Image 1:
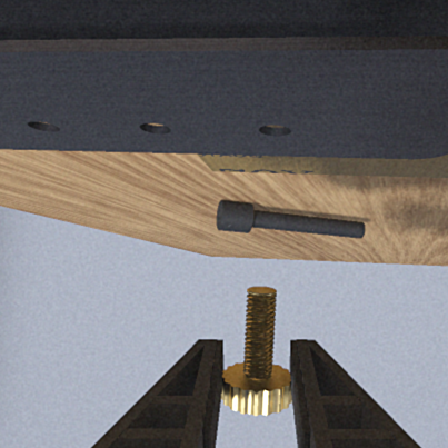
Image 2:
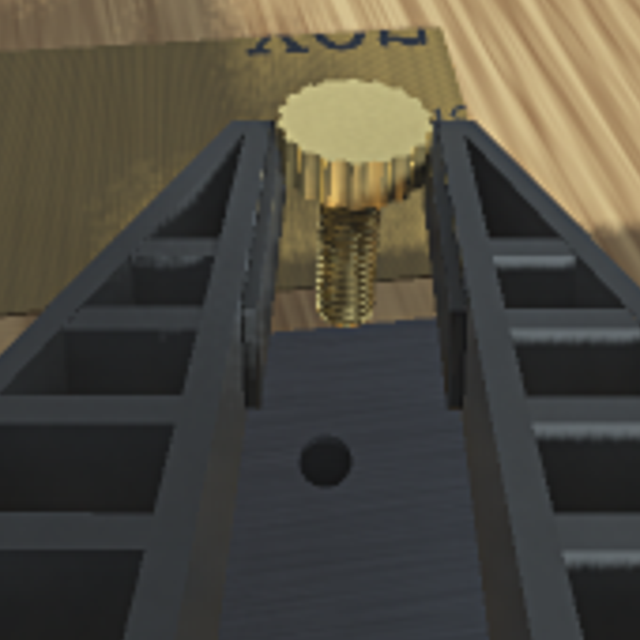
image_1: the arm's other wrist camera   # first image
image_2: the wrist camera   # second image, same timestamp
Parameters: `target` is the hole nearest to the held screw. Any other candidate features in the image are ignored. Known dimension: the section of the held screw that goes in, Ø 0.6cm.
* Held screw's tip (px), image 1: (261, 289)
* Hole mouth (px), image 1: (274, 130)
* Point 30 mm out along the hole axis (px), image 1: (265, 286)
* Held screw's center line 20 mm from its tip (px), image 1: (257, 386)
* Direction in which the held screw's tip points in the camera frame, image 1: [0.05, -0.97, -0.22]
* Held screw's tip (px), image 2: (344, 308)
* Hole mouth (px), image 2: (325, 460)
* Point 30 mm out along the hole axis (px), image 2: (338, 322)
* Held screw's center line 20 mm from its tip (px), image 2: (353, 141)
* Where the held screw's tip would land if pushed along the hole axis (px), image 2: (330, 450)
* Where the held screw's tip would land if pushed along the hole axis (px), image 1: (271, 132)

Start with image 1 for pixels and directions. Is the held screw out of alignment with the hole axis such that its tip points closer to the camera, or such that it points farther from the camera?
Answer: Closer

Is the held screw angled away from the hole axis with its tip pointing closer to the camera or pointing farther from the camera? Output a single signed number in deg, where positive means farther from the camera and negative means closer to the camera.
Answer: -15.7

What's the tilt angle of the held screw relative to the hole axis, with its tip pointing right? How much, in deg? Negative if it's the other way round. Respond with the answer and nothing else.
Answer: -0.7

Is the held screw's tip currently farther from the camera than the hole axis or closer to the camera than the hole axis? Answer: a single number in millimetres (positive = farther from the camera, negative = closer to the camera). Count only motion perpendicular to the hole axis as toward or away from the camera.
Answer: +1.3
